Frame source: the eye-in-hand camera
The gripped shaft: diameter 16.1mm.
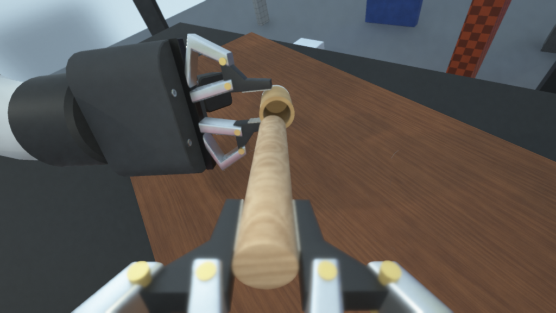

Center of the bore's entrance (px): [276, 114]
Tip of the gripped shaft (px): [272, 128]
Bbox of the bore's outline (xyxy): [263, 100, 290, 127]
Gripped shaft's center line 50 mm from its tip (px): [270, 169]
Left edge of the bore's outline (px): [263, 114]
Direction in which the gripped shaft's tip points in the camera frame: [0.00, -0.45, 0.89]
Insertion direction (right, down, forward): [-0.03, -0.45, 0.89]
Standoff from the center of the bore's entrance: 0.8 mm
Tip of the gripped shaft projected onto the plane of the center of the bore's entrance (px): [272, 127]
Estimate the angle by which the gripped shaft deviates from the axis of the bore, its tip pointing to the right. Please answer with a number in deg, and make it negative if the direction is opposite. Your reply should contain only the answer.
2
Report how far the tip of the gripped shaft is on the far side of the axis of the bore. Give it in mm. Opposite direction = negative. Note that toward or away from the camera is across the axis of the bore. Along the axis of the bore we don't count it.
8.4
